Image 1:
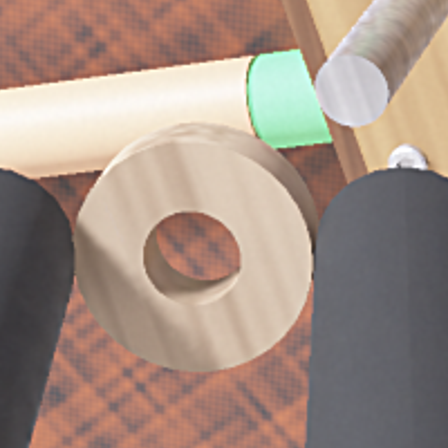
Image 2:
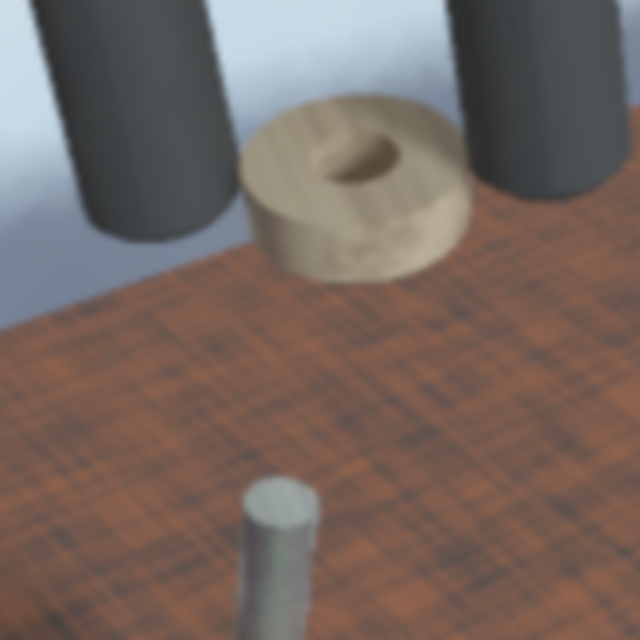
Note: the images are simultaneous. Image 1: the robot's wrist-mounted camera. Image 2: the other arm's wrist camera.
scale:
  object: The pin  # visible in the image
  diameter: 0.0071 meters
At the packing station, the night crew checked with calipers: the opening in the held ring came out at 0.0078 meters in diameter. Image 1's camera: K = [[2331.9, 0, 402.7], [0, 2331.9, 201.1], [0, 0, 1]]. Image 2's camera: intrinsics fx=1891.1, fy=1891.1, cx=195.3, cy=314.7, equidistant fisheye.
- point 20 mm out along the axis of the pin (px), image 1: (294, 168)
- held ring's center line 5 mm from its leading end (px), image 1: (194, 254)
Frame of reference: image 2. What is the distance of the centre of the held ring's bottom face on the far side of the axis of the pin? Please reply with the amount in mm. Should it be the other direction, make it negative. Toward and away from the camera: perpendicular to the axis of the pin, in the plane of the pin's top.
+2
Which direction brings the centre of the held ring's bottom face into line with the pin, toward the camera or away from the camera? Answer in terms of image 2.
toward
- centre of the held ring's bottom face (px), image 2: (358, 214)
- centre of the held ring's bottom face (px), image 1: (204, 234)
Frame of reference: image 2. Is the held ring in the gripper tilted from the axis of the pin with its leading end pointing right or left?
right
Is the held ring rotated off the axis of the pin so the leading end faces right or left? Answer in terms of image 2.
right
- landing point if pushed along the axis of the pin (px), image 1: (305, 103)
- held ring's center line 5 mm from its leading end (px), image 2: (354, 167)
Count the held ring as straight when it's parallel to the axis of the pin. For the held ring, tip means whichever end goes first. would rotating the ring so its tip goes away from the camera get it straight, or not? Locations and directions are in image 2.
no
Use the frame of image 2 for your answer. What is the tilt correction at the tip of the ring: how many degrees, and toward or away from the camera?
5.5° toward the camera
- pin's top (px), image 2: (281, 502)
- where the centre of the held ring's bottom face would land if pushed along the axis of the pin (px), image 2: (328, 495)
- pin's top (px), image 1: (351, 90)
